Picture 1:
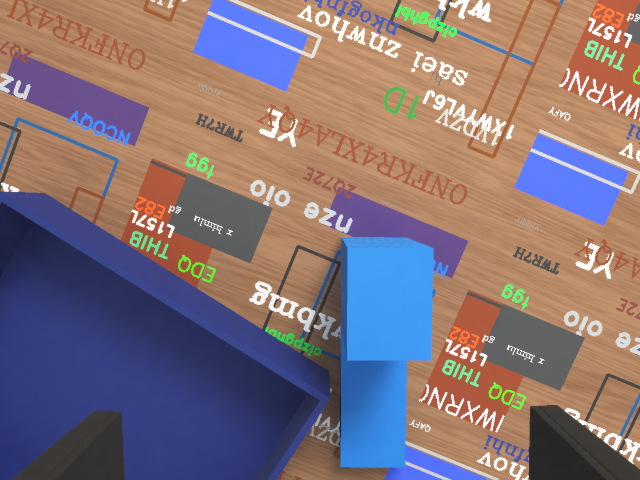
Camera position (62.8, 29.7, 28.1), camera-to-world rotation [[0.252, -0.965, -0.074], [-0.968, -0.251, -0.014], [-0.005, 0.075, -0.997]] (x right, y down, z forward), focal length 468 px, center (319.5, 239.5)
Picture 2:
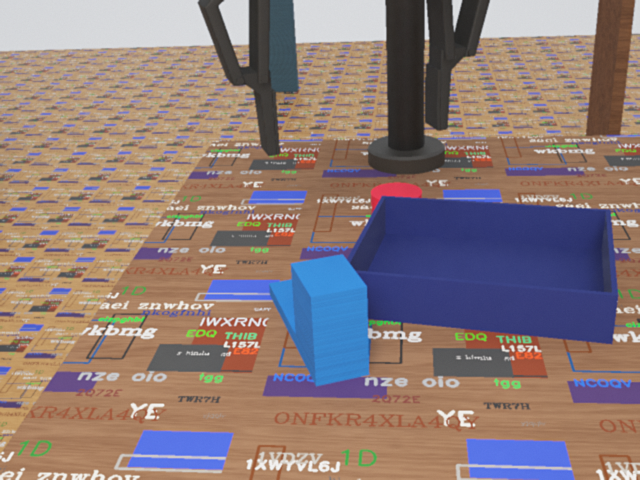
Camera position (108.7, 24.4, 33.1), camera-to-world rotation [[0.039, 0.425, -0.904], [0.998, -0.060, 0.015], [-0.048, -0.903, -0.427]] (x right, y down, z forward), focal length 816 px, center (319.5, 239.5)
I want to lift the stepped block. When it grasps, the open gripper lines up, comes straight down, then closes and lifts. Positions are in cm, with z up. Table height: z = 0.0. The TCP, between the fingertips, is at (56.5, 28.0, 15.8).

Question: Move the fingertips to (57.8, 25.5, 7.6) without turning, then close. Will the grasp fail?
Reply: Yes.
